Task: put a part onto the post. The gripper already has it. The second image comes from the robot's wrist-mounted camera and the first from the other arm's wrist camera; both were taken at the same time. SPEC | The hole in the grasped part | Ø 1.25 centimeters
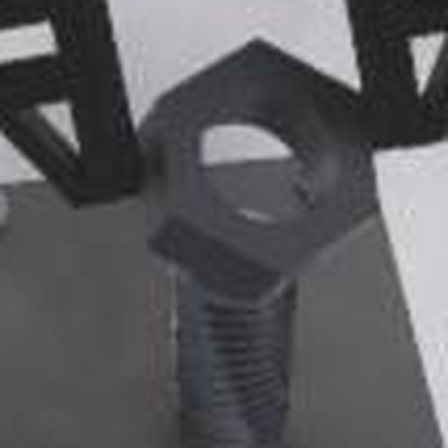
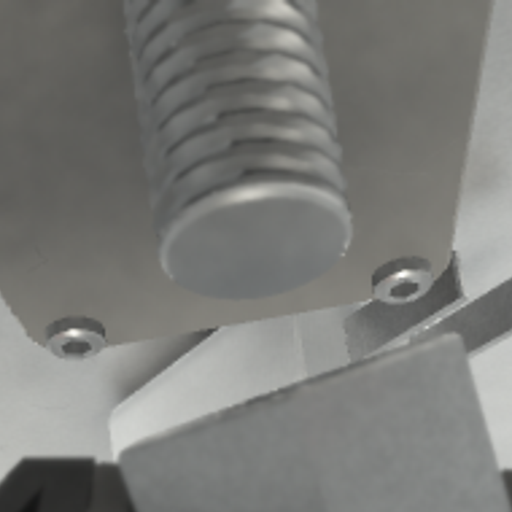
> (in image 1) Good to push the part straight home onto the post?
No. Tilt the part's back end 14° to the left and 23° away from the viewer, pivoting on its leading end. Then slide it straight on.
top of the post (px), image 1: [236, 253]
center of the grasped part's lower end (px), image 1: [240, 188]
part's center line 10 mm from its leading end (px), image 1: [269, 154]
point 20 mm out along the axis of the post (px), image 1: [242, 106]
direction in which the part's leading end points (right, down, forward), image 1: [-0.18, 0.38, 0.91]
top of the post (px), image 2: [257, 252]
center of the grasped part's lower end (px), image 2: [281, 391]
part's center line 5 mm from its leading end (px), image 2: [308, 473]
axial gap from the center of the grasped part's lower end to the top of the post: 0.89 cm
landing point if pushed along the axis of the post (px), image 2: [259, 251]
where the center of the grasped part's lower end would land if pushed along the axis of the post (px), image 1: [237, 252]
